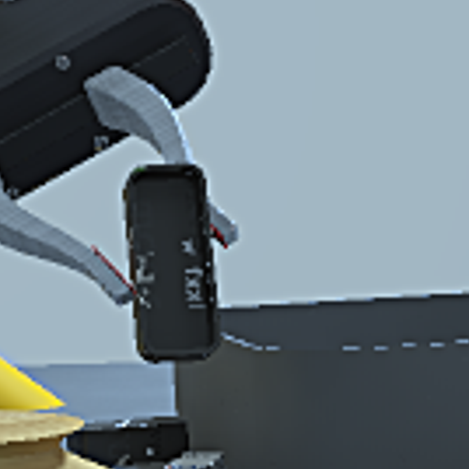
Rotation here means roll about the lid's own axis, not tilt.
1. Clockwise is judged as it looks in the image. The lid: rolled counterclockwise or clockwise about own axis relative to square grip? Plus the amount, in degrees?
clockwise, 26.5 degrees
